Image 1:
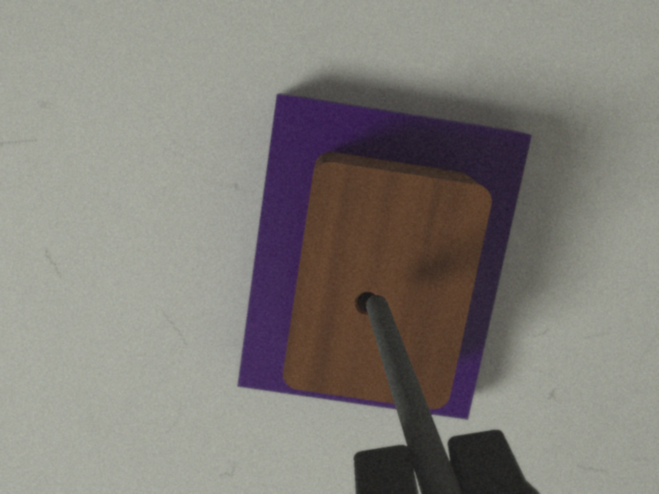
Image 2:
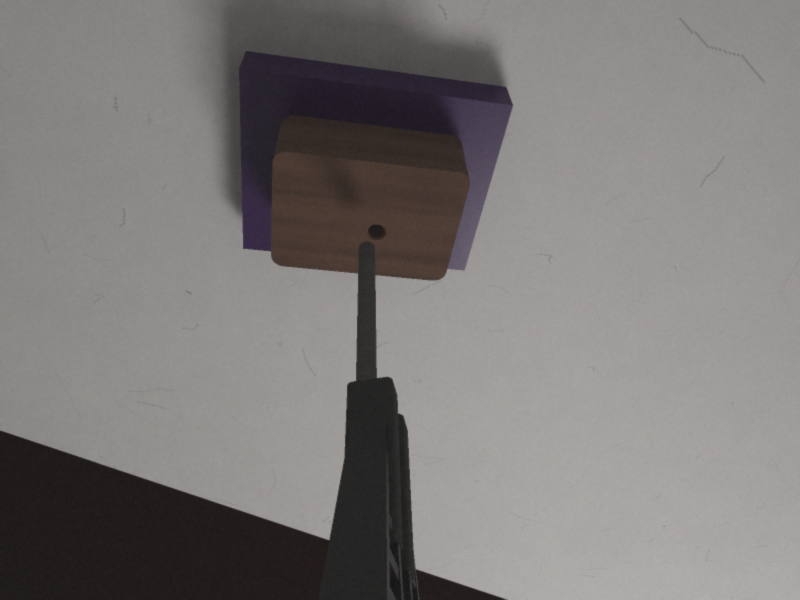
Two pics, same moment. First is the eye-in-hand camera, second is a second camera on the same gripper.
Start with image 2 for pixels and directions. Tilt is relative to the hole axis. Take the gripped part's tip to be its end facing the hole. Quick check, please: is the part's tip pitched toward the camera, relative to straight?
No
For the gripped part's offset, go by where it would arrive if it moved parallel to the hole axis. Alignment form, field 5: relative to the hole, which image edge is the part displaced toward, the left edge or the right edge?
Left edge
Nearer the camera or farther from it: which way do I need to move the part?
Farther from it.
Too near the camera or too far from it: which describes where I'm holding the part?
Too near the camera.
